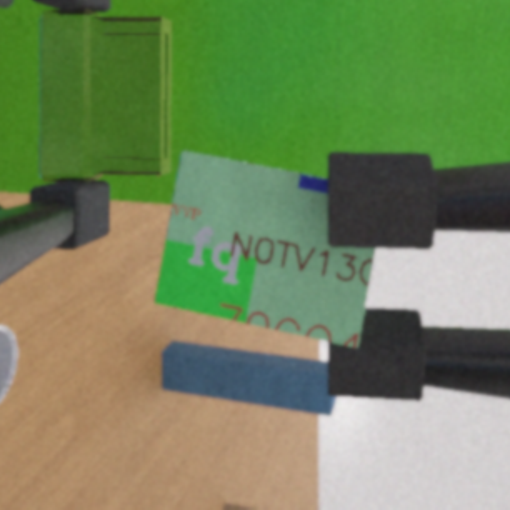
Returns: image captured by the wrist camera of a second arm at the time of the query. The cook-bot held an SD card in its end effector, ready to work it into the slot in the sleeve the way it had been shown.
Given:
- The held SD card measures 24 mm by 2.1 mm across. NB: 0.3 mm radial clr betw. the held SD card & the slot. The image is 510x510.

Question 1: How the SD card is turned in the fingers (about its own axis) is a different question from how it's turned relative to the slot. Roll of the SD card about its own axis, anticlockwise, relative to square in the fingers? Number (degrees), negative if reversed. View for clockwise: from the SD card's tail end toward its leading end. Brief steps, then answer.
Across its leading end, its midline runs from x=154, y=301 to x=183, y=151
Square in the fingers, that would run from x=164, y=286 to x=173, y=159
So it's rolled about 27° clockwise
Answer: -27
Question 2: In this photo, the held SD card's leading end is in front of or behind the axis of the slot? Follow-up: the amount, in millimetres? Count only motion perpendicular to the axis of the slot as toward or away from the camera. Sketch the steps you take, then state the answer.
Leading end at x=169, y=226, slot at x=166, y=96
Gap along the axis ≈ 7.1 mm
Pushed straight in, it lands at x=124, y=225
Its miss has a component of 38.1 px toward the viewer
Scale that way ≈ 1.48 px/mm
Offset = 38.1 / 1.48 = 25.7 mm
Answer: In front, 25.7 mm
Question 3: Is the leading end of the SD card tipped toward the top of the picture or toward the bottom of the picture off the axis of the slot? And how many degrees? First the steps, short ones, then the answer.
Leading end at x=169, y=226
30 mm back along its center line: x=358, y=265
If it were straight, that would be at x=361, y=230
The difference has a component of 34.5 px toward the bottom of the picture
At about 6.64 px/mm, that's 34.5 / 6.64 = 5.2 mm
Its tail end leans asin(5.2 / 30) = 10° that way, so its leading end points toward the top of the picture
Answer: Up, 10°
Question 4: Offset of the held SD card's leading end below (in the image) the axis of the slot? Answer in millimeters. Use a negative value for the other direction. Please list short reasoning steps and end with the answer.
Leading end at x=169, y=226, slot at x=166, y=96
Gap along the axis ≈ 7.1 mm
Pushed straight in, it lands at x=124, y=225
Its miss has a component of 127.9 px toward the bottom of the picture
Scale that way ≈ 5.65 px/mm
Offset = 127.9 / 5.65 = 22.6 mm
Answer: +22.6
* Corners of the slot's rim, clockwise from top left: x=164, y=33, x=168, y=34, x=167, y=158, x=164, y=159
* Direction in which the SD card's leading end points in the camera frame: [-0.98, -0.18, 0.12]
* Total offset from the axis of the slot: 34.2 mm
